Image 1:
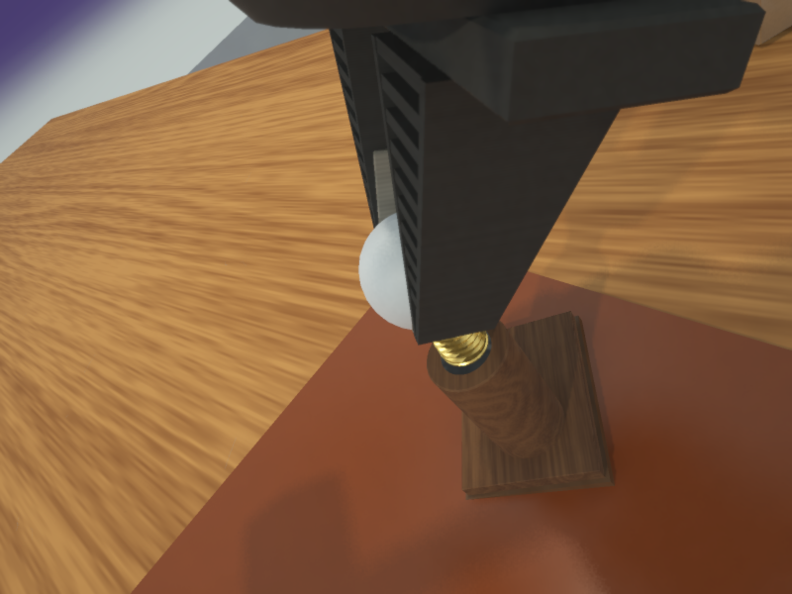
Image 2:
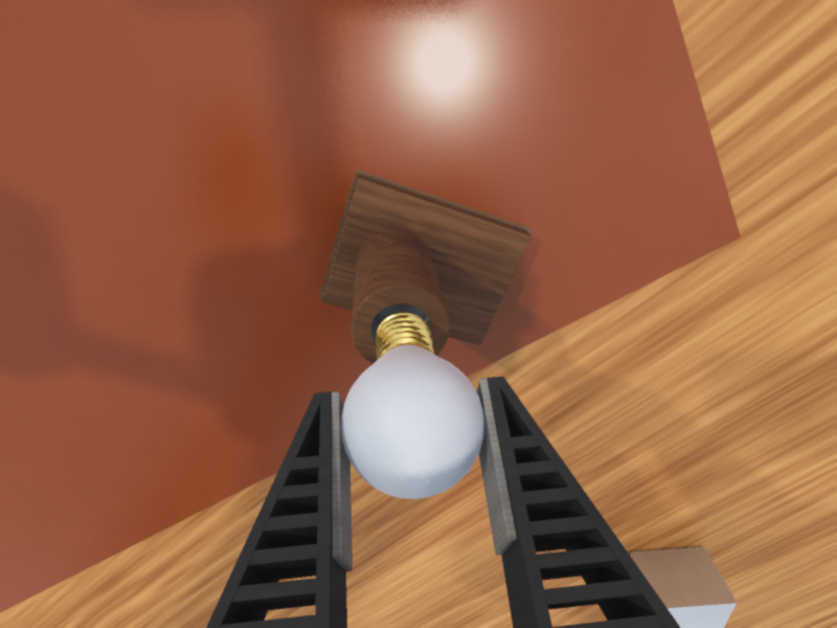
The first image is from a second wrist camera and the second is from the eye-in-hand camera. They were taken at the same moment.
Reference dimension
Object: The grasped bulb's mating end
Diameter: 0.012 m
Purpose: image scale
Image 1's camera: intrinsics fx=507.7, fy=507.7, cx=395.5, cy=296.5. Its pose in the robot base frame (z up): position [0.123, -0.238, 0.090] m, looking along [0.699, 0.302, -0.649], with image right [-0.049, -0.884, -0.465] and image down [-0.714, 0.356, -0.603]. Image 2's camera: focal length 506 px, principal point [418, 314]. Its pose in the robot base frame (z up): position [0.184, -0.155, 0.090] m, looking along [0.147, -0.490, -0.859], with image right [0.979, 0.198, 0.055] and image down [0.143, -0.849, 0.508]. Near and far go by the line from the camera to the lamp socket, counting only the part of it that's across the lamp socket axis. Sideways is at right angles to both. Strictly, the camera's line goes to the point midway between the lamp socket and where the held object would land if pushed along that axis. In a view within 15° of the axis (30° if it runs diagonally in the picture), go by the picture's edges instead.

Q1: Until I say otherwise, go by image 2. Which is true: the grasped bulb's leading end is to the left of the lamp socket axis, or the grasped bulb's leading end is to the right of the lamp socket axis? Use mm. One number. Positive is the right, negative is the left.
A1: 0.4
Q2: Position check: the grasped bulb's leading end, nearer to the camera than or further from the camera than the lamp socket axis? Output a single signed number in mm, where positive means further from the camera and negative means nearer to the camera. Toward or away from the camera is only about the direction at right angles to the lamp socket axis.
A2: 0.4
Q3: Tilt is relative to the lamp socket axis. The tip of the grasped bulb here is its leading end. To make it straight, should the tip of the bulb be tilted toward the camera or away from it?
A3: The tip should be tilted 7° away from the camera.
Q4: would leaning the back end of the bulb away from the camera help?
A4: no
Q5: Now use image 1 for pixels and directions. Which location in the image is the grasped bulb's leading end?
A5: [465, 346]
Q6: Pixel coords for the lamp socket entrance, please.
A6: [465, 350]
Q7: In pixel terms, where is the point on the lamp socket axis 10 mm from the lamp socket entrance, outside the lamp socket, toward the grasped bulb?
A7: [445, 327]
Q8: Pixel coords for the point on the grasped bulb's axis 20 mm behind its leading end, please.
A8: [432, 291]
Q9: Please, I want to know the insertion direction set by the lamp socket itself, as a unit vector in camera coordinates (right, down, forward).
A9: [0.53, 0.58, 0.62]
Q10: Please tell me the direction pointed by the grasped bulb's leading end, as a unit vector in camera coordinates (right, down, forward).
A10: [0.43, 0.65, 0.63]
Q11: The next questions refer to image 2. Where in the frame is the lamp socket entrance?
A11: [400, 330]
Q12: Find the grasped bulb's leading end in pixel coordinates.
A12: [403, 333]
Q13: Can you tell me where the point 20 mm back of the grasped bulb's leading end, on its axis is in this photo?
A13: [409, 397]
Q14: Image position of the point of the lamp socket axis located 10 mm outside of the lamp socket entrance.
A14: [403, 354]
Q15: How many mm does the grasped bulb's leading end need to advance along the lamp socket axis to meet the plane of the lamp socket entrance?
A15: 0.7 mm
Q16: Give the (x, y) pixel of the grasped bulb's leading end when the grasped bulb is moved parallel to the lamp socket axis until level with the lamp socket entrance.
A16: [402, 332]
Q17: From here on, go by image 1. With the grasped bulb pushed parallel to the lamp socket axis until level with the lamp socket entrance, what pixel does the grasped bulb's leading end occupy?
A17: [466, 348]
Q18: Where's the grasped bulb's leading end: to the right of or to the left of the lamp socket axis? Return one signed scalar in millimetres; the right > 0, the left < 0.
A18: 0.5
